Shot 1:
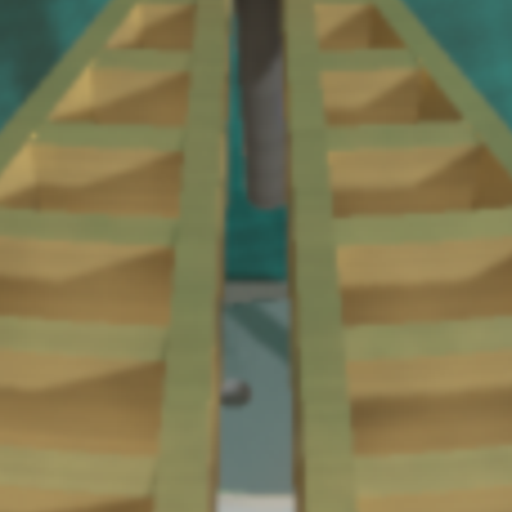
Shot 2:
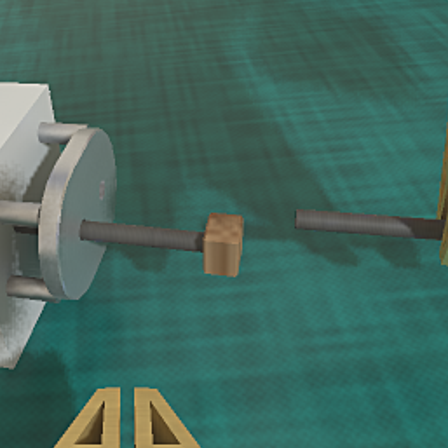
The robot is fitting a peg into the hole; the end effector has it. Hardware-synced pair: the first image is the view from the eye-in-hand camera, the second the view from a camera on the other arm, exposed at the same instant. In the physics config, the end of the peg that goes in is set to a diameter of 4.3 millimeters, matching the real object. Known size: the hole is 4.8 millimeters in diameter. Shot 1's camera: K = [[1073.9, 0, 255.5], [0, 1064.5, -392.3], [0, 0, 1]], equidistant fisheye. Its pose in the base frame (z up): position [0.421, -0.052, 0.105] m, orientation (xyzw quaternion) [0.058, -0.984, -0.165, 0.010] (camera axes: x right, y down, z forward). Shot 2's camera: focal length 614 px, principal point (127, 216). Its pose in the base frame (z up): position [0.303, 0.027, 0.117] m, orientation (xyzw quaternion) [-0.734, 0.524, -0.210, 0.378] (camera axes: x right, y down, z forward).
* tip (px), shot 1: (267, 195)
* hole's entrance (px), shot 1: (233, 393)
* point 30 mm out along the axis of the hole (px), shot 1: (230, 274)
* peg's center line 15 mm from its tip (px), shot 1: (262, 99)
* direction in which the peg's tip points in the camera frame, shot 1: [0.04, 0.95, 0.32]
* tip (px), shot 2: (295, 219)
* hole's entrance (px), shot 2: (102, 190)
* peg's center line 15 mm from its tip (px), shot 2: (369, 224)
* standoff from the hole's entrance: 44.9 mm
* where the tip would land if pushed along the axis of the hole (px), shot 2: (97, 201)
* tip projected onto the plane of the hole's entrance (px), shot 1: (264, 392)
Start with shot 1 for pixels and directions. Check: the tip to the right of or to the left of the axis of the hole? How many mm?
4.1 mm right
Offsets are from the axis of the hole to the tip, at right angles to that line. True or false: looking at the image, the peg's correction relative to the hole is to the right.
False
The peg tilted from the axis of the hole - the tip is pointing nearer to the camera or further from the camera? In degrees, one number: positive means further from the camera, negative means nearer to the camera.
-1
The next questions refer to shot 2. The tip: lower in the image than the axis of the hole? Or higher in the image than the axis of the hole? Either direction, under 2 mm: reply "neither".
lower
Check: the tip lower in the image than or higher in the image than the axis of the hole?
lower
